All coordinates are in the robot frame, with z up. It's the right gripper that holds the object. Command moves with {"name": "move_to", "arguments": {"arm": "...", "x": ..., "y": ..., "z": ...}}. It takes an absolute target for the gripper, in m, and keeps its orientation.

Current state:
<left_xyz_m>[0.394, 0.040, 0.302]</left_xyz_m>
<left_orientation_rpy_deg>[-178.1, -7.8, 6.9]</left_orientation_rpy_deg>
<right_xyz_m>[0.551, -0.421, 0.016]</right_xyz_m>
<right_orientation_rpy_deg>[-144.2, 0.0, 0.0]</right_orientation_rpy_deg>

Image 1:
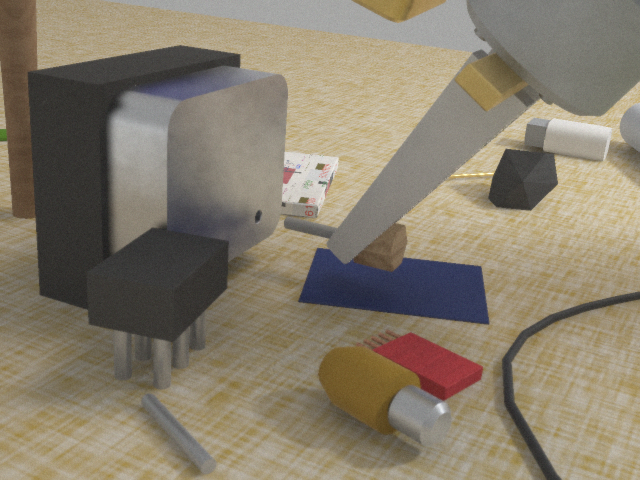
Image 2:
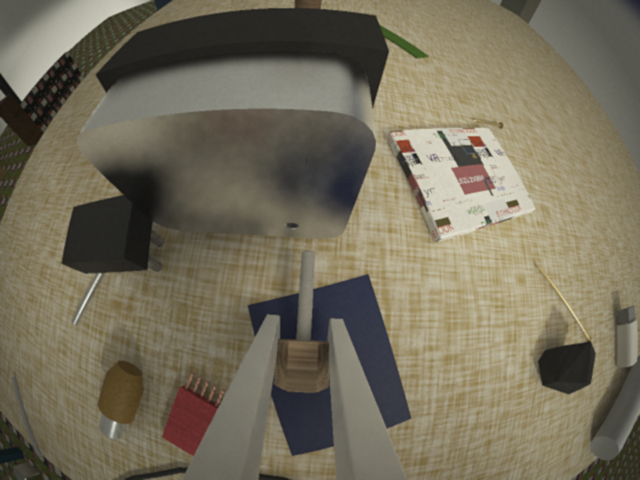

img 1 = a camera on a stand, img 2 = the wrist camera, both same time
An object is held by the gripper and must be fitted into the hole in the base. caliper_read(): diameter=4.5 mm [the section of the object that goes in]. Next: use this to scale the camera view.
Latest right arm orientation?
[-144.2, 0.0, 0.0]

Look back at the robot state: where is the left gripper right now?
[0.394, 0.040, 0.302]

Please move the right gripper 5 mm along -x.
{"name": "move_to", "arguments": {"arm": "right", "x": 0.546, "y": -0.421, "z": 0.016}}
